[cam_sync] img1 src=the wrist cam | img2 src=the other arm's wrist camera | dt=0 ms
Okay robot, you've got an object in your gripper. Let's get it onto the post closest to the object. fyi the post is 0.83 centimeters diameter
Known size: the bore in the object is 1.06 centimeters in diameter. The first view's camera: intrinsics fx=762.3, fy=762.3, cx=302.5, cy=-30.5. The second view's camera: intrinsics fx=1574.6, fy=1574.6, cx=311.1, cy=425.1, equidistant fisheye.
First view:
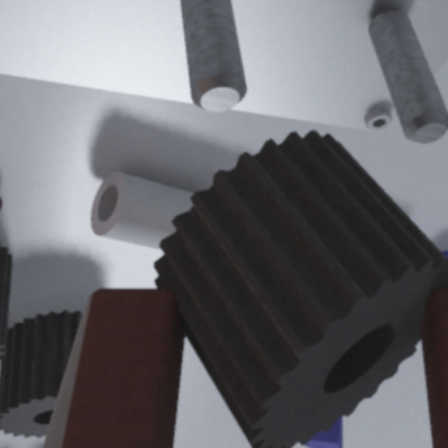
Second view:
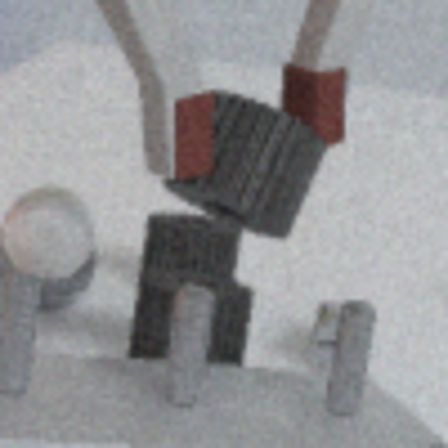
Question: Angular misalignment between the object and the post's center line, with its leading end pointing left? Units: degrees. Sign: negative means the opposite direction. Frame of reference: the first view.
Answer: +24
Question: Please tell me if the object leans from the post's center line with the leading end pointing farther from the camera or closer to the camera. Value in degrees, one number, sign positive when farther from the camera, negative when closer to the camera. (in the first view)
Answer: +2
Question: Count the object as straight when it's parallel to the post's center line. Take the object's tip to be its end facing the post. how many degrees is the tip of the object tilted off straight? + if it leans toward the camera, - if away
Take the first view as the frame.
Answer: -2°
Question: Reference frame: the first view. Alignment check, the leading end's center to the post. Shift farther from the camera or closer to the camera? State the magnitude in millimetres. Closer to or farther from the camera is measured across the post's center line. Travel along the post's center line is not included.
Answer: 3 mm closer
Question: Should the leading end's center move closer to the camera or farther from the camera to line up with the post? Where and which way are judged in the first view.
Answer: Closer
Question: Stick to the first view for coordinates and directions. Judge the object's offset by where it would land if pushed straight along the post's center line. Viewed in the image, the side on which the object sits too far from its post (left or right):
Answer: Right
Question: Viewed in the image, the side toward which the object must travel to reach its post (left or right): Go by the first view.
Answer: Left
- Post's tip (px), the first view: x=220, y=99
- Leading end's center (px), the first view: x=255, y=218
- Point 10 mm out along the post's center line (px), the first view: x=228, y=158
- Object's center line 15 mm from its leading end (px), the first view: x=324, y=310
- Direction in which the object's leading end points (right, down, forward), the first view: [-0.58, -0.52, 0.63]
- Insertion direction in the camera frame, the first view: [-0.19, -0.67, 0.72]
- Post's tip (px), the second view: x=196, y=288
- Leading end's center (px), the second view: x=224, y=210
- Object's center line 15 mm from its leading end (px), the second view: x=252, y=148
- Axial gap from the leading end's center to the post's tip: 18 mm
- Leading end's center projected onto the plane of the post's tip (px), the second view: x=212, y=291
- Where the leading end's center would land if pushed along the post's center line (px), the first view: x=237, y=108
